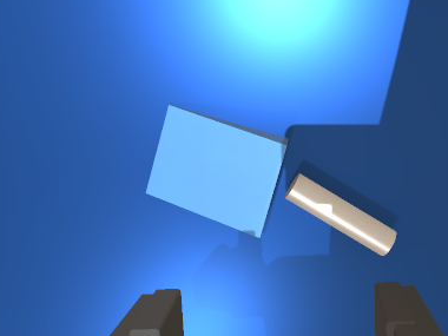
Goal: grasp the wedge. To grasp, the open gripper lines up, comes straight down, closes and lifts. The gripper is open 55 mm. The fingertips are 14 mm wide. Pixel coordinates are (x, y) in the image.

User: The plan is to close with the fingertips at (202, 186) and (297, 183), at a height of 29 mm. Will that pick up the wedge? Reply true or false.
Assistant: false
